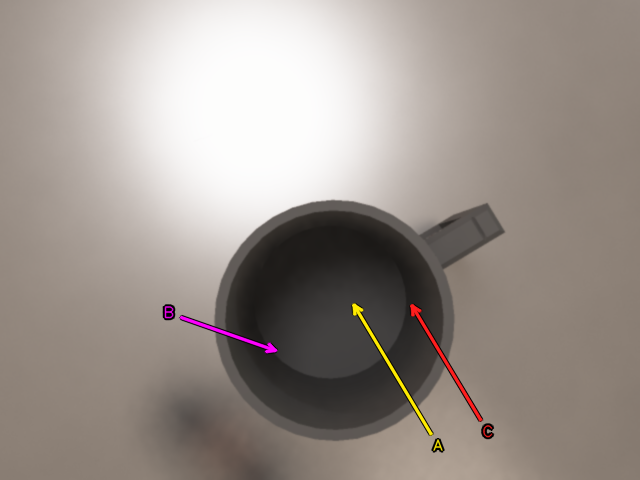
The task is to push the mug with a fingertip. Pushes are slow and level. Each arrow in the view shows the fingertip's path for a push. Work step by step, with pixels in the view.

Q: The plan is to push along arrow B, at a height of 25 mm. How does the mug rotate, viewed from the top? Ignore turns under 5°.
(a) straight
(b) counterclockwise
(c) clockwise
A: Center of mass: (344, 299)
Path: (181, 317) to (275, 350)
Looking along the push, its line passes 31 mm right of the center of mass.
Pushing on the right turns it counterclockwise.
Answer: b
